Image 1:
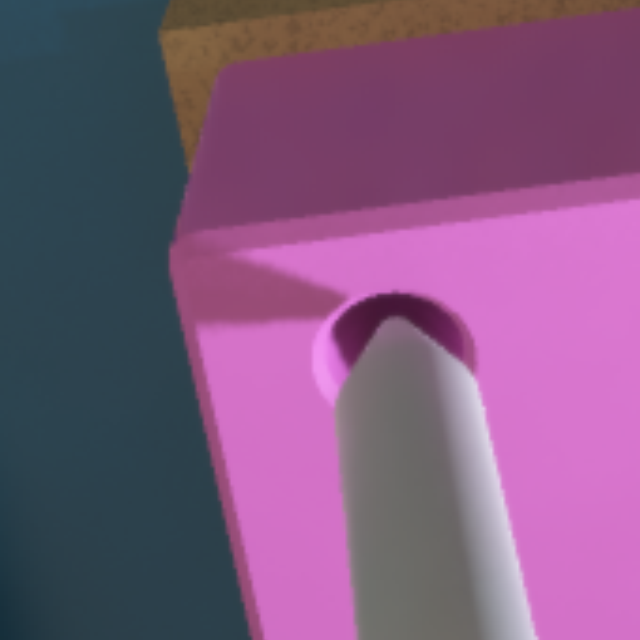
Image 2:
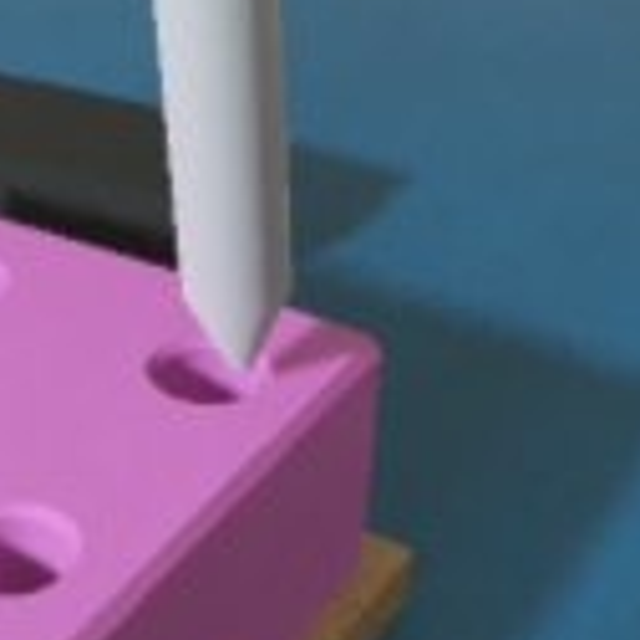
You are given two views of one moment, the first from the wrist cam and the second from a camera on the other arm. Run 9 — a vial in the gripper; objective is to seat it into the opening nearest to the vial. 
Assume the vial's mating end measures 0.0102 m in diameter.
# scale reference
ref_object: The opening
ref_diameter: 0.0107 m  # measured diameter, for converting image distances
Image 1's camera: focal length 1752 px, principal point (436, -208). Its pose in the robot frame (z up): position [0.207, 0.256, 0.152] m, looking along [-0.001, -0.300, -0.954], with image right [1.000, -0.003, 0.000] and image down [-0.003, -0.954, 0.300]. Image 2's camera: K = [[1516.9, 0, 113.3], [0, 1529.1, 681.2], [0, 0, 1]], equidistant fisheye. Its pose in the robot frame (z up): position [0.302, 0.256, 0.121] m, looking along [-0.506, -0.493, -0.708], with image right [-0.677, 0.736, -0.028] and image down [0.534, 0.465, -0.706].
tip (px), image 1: (394, 332)
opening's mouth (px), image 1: (394, 360)
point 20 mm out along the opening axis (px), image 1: (387, 548)
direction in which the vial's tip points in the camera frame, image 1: [-0.12, -0.29, 0.95]
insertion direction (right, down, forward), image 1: [0.00, -0.30, 0.95]
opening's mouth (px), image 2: (208, 368)
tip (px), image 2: (242, 362)
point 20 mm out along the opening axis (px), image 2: (210, 187)
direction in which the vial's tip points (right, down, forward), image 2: [0.10, 0.64, 0.76]
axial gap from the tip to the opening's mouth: 3 mm
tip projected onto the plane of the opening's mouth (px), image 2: (241, 385)
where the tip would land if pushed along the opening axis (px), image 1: (395, 311)
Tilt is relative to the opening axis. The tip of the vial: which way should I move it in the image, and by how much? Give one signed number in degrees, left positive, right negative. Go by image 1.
-7°
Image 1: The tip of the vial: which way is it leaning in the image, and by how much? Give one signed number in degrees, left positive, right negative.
7°
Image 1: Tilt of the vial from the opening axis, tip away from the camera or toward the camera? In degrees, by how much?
away, 1°
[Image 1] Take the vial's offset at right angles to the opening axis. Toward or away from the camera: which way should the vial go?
Away from the camera
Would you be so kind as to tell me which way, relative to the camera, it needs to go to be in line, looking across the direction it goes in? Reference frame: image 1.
Away from the camera
